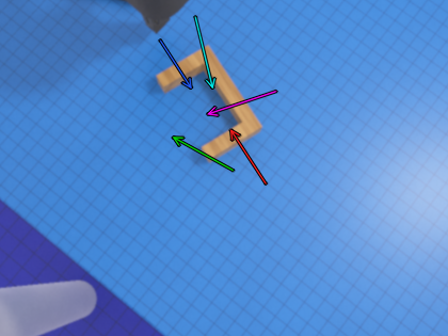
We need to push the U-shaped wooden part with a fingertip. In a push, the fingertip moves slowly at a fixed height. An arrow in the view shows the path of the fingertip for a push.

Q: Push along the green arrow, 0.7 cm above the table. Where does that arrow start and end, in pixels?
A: From (233, 170) to (173, 137)

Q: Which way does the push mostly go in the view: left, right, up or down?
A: left

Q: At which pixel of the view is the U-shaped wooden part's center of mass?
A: (216, 99)

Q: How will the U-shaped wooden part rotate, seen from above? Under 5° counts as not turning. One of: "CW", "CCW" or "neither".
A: CW
